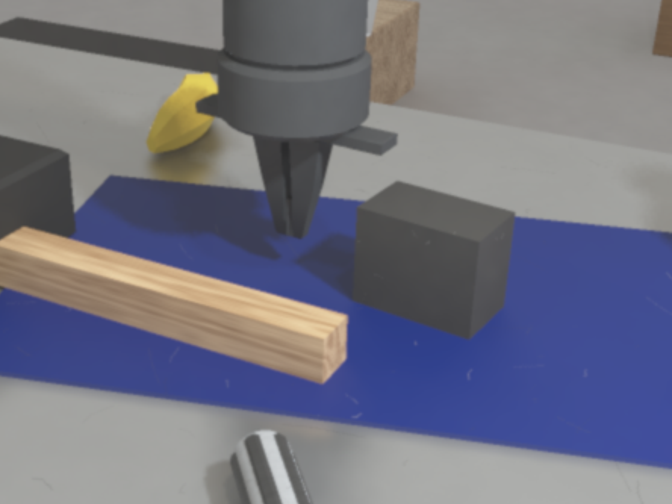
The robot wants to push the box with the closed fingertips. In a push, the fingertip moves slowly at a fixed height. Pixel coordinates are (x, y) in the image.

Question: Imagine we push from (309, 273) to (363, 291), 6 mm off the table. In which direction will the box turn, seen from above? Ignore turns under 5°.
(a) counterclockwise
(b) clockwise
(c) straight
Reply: a
